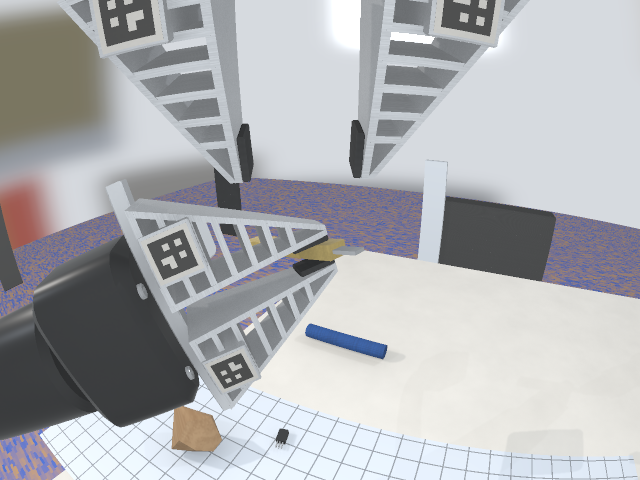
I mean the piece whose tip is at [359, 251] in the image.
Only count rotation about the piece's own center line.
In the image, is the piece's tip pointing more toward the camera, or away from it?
Toward
